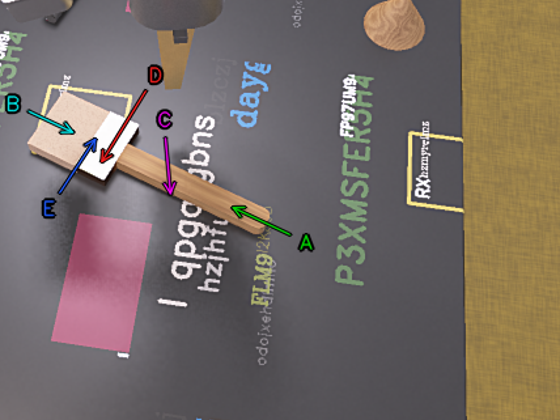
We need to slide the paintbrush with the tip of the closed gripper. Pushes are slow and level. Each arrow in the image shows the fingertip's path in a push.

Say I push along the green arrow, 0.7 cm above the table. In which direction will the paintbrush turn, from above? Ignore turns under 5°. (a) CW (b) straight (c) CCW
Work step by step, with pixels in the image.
The push goes from (290, 234) to (233, 207).
In the image, it goes mostly left.
The center of mass is at (125, 157).
The push's line passes through the center of mass.
Pushing left, through the center of mass, slides it with almost no turn.
Answer: b
